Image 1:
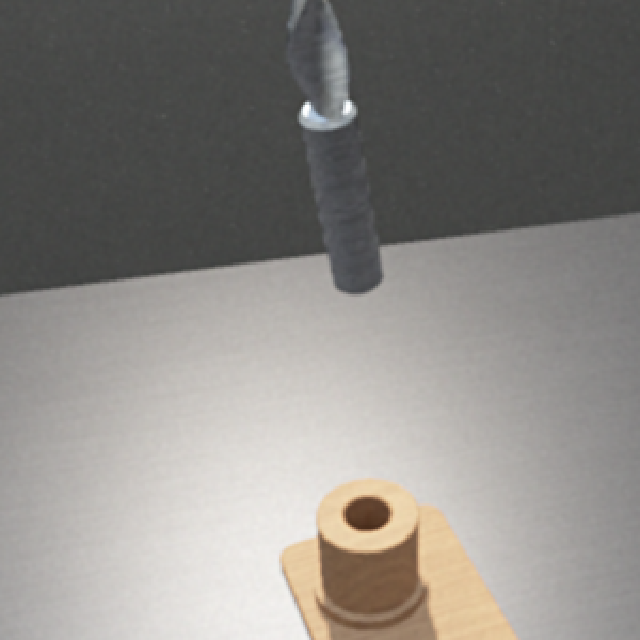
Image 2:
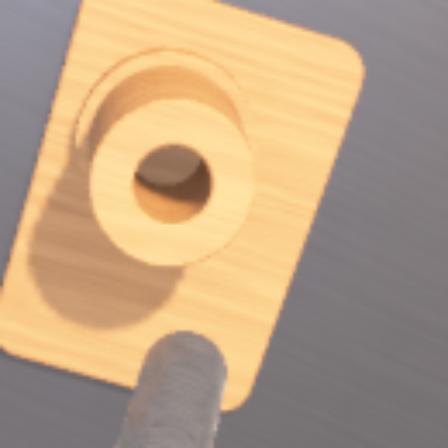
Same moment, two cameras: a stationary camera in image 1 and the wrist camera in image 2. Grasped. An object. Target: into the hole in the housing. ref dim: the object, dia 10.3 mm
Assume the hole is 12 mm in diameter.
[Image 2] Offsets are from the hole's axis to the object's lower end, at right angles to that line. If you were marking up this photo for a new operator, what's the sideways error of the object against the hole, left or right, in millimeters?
Left, 1.9 mm
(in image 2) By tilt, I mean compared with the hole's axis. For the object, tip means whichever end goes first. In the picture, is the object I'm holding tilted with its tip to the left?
No
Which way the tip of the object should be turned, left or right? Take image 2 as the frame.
It should be turned to the left.
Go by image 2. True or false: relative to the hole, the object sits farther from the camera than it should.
True
